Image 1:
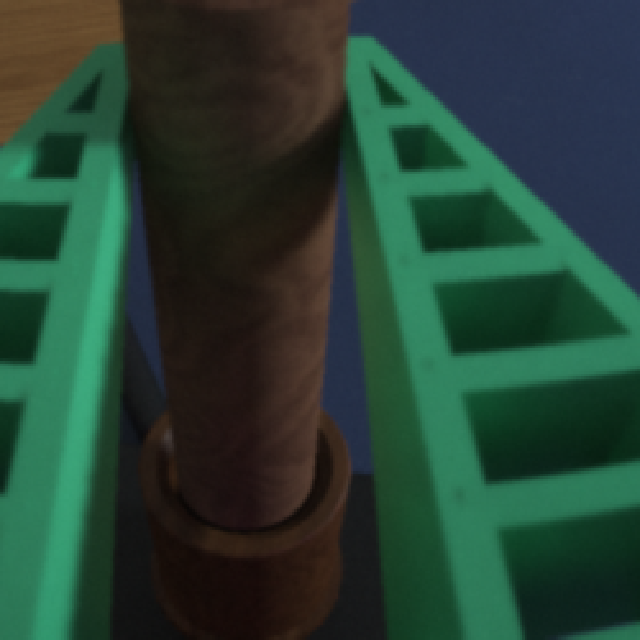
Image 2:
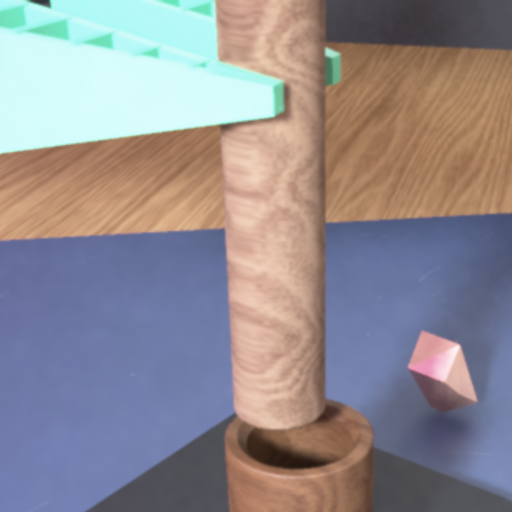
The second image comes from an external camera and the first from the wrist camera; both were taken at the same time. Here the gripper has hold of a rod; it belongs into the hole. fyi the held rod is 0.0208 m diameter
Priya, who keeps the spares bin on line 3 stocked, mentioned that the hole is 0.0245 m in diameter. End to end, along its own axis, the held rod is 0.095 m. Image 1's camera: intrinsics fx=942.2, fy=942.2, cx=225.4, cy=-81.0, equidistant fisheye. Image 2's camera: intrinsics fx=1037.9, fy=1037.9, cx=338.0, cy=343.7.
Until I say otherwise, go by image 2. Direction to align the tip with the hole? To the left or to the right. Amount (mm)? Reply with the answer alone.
4.2 mm right
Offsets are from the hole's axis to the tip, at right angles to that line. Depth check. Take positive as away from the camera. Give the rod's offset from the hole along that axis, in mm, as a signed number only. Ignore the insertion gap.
+2.2
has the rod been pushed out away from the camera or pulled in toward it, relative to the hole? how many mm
pushed out away from the camera, 2.2 mm
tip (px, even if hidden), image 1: (245, 473)
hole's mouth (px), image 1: (244, 463)
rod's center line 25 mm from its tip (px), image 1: (243, 389)
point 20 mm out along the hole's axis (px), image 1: (243, 402)
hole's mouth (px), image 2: (299, 433)
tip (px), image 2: (279, 408)
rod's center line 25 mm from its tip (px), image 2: (277, 309)
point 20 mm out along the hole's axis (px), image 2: (297, 357)
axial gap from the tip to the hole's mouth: 5.7 mm
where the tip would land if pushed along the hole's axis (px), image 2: (280, 429)
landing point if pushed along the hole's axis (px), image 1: (245, 489)
